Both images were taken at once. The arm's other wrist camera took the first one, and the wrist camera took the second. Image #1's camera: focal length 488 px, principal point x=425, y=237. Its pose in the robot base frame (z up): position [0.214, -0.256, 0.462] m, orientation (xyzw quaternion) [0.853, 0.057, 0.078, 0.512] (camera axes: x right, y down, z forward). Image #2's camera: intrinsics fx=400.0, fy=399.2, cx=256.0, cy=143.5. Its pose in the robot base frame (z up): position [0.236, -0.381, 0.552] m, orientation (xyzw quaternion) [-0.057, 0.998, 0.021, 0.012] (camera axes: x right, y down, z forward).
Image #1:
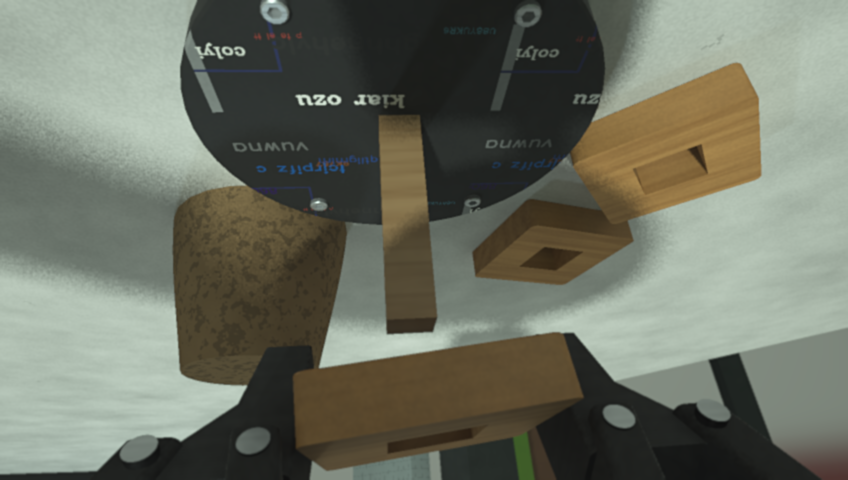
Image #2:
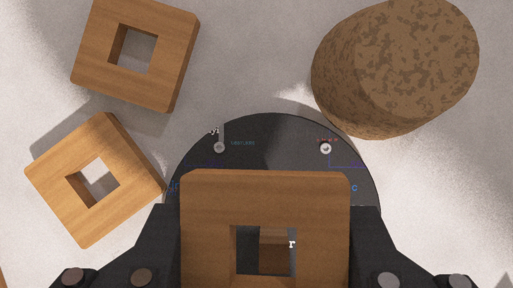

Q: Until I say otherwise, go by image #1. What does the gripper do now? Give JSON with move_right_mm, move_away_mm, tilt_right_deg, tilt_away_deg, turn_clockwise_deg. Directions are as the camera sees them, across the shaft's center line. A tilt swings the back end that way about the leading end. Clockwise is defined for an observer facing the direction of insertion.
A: {"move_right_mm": -1.8, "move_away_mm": -6.7, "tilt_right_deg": -6, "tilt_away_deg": 1, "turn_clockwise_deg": 0}
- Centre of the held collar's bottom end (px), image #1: x=424, y=382
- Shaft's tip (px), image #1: x=410, y=326
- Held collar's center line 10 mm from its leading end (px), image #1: x=434, y=438
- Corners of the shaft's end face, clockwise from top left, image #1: x=386, y=319, x=437, y=317, x=433, y=332, x=386, y=334
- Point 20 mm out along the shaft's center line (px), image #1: x=418, y=442
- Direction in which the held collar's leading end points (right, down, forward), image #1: [-0.17, -0.86, 0.48]
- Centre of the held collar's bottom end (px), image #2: x=266, y=246
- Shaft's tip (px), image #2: x=274, y=258
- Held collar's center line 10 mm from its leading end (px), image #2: x=262, y=258
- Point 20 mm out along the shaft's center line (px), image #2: x=275, y=285
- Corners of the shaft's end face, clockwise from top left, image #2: x=259, y=243, x=289, y=244, x=289, y=273, x=258, y=273
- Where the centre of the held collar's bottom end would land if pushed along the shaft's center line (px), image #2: x=266, y=237
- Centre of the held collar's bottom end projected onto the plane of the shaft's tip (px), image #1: x=421, y=335
